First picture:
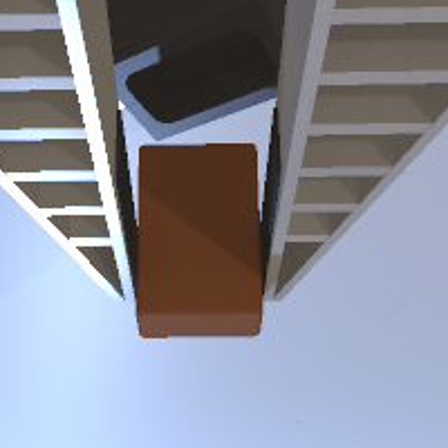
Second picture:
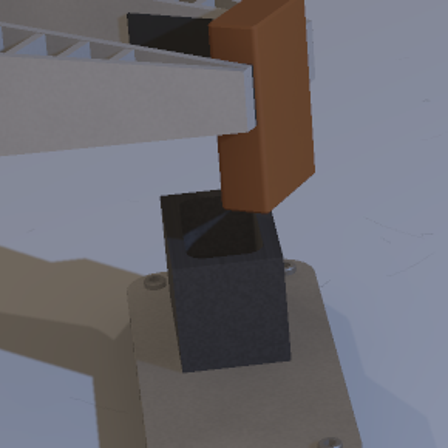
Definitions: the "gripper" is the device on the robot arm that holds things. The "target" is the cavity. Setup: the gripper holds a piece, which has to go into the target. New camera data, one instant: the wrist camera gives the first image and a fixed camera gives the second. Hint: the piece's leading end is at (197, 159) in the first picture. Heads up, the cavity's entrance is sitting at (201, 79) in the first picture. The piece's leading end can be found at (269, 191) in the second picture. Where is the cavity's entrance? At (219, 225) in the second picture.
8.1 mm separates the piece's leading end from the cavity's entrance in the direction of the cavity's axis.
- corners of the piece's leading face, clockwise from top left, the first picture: (141, 144), (254, 143), (251, 173), (144, 175)
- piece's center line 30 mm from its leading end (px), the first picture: (199, 306)
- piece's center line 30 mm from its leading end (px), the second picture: (258, 27)
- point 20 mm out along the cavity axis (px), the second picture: (210, 122)
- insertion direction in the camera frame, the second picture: [0.06, 0.88, 0.47]
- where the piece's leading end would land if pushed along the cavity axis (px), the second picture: (272, 233)
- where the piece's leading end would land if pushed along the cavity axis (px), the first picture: (200, 122)
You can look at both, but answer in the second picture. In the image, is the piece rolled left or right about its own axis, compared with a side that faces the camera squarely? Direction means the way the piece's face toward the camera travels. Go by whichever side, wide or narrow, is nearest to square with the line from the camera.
left
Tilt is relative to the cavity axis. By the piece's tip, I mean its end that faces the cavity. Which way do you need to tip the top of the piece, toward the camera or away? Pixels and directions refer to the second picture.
toward
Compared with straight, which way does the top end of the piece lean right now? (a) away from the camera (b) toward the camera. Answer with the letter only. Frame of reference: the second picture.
a
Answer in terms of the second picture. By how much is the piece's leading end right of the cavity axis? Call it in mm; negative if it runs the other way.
+9
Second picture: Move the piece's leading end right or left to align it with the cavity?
left
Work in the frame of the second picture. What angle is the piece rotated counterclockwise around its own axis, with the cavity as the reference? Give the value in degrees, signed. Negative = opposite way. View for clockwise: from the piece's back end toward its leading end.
-30
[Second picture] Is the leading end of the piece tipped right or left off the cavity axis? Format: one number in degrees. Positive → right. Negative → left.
-1
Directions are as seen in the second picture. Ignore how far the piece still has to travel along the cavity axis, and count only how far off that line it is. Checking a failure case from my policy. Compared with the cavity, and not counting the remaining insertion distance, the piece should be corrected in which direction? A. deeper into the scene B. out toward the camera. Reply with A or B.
A
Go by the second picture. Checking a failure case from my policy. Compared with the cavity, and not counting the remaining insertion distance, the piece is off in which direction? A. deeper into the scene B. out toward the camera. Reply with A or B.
B
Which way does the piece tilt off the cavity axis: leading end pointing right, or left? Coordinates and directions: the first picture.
left
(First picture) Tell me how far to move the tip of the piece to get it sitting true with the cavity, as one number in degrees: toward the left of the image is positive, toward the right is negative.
-3°
